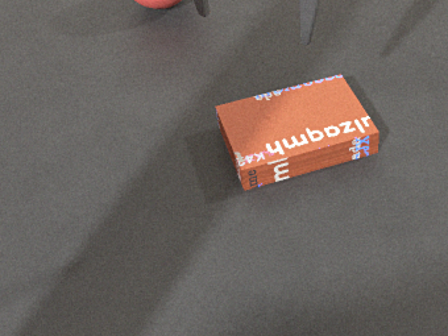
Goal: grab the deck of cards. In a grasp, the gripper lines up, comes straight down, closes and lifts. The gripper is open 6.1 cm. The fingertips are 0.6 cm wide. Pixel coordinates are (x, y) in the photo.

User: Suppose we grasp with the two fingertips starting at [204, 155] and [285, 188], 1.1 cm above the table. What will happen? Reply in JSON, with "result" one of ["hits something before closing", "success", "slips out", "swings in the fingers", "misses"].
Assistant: {"result": "slips out"}
